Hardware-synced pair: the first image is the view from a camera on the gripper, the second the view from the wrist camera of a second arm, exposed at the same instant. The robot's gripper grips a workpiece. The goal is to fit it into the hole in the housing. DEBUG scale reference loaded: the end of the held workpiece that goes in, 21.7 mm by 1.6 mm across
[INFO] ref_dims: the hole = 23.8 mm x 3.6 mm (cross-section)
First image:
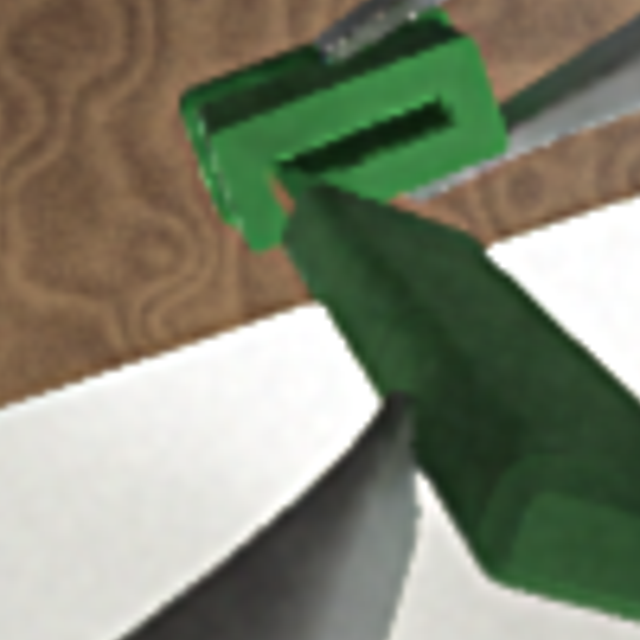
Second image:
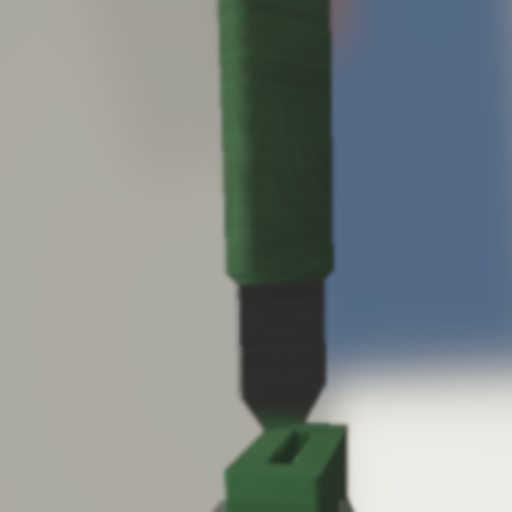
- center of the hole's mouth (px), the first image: x=364, y=142
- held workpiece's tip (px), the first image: x=332, y=185
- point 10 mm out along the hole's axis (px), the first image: x=380, y=158
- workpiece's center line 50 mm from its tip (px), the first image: x=418, y=288
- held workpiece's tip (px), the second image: x=284, y=427
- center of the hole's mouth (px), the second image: x=293, y=445
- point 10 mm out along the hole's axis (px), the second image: x=292, y=396
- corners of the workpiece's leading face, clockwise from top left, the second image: x=262, y=430, x=303, y=422, x=305, y=423, x=264, y=431
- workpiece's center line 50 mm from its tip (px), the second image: x=279, y=186
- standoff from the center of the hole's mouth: 2.1 mm
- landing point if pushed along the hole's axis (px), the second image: x=284, y=436
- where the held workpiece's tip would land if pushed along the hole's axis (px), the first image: x=329, y=181
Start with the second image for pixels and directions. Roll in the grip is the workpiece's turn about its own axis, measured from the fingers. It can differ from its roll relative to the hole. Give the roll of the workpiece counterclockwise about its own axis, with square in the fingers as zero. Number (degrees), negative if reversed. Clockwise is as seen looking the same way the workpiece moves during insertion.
-25
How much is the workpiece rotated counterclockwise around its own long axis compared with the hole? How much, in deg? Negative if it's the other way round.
-41
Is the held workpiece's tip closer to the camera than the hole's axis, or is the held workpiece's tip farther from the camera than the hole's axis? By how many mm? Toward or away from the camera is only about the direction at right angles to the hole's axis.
farther, 6.7 mm
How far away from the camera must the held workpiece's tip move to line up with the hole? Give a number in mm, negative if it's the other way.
-6.7
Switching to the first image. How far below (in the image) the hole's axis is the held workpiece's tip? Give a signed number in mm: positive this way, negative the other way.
+4.9
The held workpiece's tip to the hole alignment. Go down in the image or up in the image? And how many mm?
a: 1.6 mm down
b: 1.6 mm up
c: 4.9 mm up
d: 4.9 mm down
c
